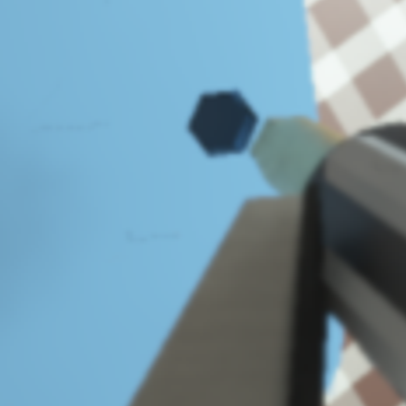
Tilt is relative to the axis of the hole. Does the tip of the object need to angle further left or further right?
Further left
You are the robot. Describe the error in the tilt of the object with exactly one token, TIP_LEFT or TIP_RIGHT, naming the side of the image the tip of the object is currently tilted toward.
TIP_RIGHT
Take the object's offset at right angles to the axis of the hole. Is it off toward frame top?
No
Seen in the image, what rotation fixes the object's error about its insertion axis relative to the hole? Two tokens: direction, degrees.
anticlockwise 4.6
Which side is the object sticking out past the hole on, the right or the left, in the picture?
right
